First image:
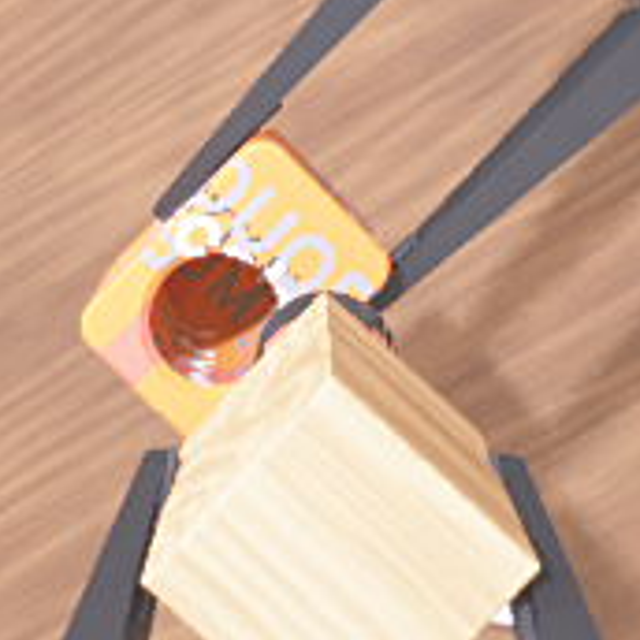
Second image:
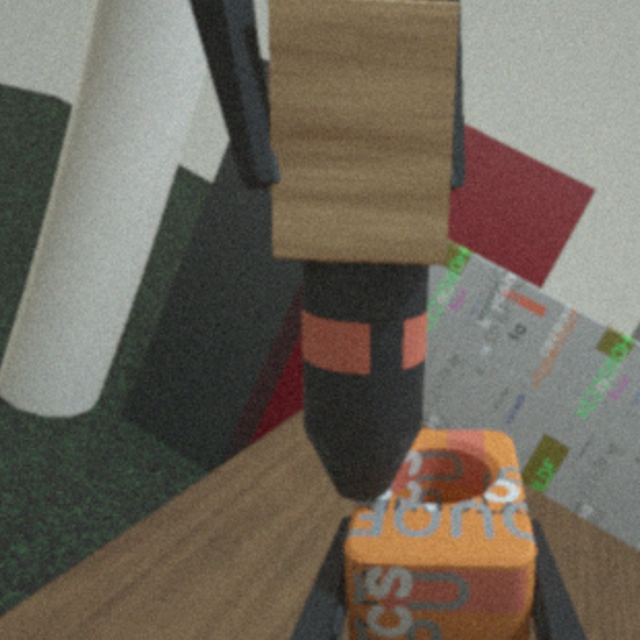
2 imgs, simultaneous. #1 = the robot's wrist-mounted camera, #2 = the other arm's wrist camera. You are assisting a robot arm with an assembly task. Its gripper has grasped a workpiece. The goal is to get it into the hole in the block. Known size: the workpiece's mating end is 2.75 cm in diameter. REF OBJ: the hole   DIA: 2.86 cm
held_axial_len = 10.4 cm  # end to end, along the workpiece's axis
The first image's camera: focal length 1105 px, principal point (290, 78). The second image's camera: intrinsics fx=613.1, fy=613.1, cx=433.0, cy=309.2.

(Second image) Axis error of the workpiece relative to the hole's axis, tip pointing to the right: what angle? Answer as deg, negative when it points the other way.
-2
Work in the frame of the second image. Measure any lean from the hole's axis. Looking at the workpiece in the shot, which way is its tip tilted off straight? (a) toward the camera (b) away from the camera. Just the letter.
a
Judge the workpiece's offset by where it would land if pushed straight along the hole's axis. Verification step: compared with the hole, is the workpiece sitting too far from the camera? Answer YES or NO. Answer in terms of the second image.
NO
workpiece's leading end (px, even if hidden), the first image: (324, 338)
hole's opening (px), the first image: (215, 322)
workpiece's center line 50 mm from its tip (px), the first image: (329, 419)
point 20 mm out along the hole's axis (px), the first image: (212, 348)
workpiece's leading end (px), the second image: (362, 486)
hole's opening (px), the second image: (438, 468)
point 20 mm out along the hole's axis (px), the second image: (439, 398)
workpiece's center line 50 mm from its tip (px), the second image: (366, 283)
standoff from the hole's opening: 3.2 mm
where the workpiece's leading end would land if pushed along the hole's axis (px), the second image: (362, 498)
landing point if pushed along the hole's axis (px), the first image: (323, 334)
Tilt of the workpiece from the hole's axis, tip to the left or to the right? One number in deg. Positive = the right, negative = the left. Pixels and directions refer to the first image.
3
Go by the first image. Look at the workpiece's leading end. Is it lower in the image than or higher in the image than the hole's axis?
lower
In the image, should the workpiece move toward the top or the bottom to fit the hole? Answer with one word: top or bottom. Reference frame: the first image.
top
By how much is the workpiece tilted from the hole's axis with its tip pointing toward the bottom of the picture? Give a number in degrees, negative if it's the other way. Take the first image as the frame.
0
